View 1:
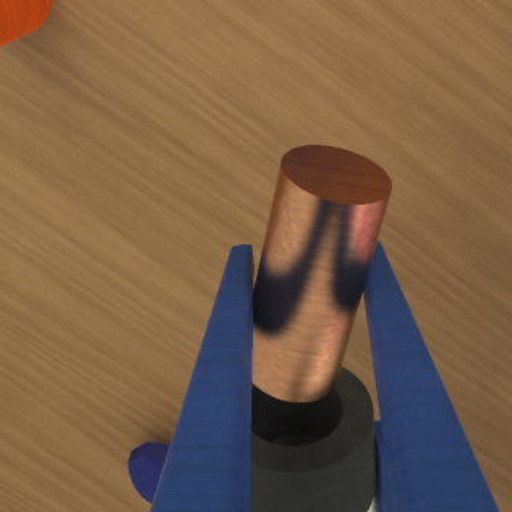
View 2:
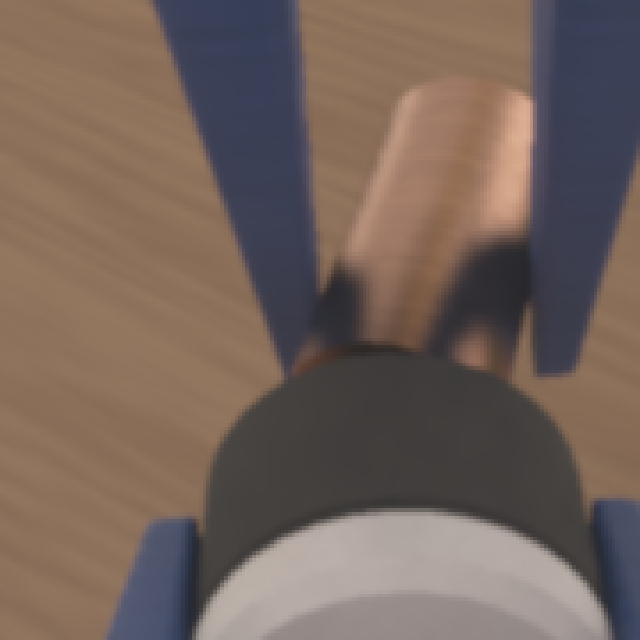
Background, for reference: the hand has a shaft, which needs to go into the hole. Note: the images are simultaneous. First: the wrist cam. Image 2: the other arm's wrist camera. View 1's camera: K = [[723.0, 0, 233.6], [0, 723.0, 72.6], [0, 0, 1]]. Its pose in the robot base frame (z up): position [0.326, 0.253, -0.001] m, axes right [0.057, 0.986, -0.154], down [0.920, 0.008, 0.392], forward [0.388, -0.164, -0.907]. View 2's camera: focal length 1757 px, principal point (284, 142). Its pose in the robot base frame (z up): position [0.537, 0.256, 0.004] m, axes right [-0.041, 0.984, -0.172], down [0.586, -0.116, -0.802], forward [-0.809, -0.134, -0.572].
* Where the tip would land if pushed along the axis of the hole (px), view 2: (392, 504)
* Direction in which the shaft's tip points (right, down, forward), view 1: [-0.16, 0.91, 0.38]
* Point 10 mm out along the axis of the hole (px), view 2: (388, 426)
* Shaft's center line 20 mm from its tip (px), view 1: (310, 275)
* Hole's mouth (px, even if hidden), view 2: (392, 504)
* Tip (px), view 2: (388, 424)
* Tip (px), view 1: (289, 362)
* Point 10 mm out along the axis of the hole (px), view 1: (289, 363)

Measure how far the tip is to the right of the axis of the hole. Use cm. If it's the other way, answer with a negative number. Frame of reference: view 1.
0.00

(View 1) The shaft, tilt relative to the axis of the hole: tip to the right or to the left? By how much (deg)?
Left, 14.0°

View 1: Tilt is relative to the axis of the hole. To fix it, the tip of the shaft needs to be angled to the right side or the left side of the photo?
It needs to be angled to the right side.

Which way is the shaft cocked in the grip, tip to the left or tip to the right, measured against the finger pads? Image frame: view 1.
Left
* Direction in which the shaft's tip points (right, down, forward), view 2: [-0.26, 0.57, -0.78]
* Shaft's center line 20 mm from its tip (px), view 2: (432, 279)

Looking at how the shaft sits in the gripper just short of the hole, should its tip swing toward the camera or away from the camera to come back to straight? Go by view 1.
Its tip should swing 5.7° toward the camera.

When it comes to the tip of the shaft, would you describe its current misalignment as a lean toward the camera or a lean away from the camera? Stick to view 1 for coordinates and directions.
Away
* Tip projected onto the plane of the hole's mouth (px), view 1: (292, 407)
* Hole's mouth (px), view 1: (292, 407)

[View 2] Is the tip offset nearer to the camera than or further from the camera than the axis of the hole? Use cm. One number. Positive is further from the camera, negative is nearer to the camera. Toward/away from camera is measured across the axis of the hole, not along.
0.00
